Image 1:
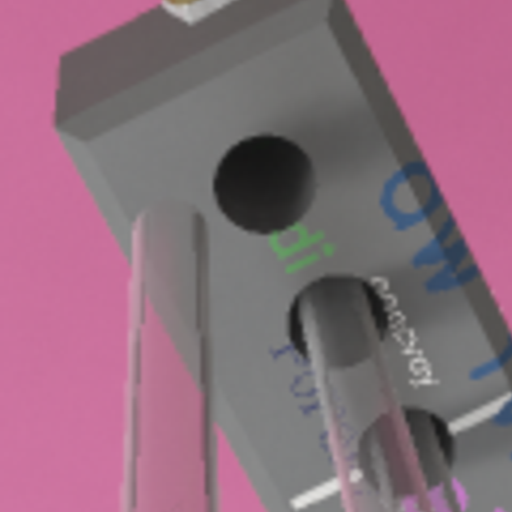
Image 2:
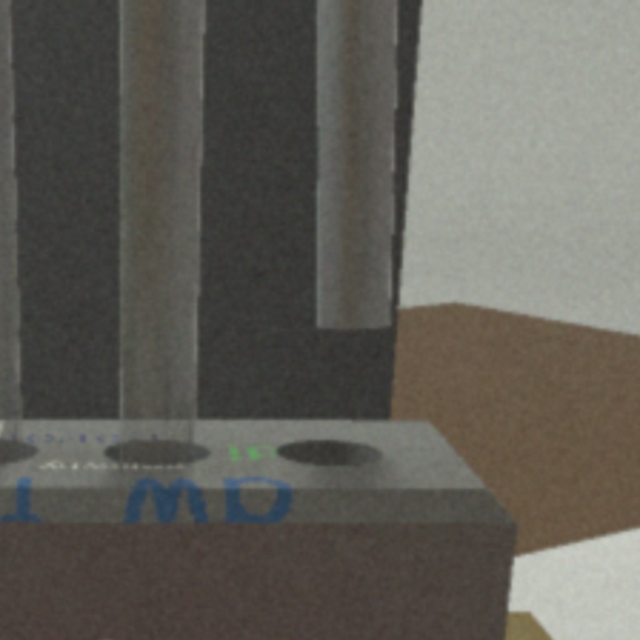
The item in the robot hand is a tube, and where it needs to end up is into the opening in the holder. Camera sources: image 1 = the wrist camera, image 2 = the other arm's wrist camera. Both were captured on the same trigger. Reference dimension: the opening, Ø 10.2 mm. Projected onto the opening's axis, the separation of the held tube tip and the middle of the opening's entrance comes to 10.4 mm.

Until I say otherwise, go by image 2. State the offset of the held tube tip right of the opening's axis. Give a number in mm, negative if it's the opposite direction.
1.5

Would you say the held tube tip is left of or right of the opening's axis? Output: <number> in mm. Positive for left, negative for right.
-1.5

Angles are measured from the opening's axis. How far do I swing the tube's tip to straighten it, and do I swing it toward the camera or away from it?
3°, away from the camera

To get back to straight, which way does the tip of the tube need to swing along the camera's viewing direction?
Away from the camera

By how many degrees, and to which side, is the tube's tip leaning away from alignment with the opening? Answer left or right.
3 degrees, right

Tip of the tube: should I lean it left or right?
Left.

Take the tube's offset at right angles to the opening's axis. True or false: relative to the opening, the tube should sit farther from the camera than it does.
False

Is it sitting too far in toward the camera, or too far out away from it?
Too far out away from it
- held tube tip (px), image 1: [170, 233]
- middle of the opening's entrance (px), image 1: [265, 184]
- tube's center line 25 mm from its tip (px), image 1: [170, 343]
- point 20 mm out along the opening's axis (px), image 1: [279, 248]
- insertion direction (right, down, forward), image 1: [-0.03, -0.26, 0.96]
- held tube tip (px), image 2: [353, 325]
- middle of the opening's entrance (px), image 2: [329, 452]
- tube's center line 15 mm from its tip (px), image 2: [355, 161]
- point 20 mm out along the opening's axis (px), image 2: [342, 231]
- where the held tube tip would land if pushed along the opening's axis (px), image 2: [346, 430]
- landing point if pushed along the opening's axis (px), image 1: [168, 201]

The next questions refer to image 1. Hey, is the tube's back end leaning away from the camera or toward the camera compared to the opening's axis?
away

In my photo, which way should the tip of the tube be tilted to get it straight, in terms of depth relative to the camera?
Away from the camera

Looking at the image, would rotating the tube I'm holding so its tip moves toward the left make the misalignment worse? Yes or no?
No

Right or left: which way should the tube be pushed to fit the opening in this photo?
It should be pushed to the right.
